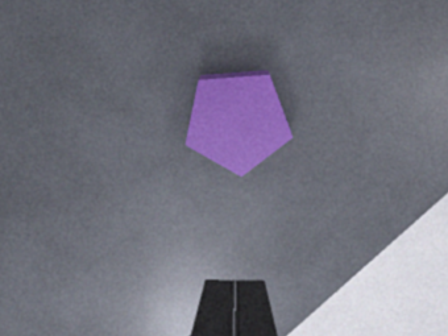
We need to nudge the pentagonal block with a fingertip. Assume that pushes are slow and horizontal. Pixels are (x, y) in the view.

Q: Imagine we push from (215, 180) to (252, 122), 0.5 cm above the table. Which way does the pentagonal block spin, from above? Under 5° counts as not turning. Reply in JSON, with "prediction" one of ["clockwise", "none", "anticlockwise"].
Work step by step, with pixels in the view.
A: In the view, it goes mostly up.
The center of mass is at (237, 121).
The push's line passes right of the center of mass.
Pushing up, right of the center of mass, turns it counterclockwise.
Answer: {"prediction": "anticlockwise"}
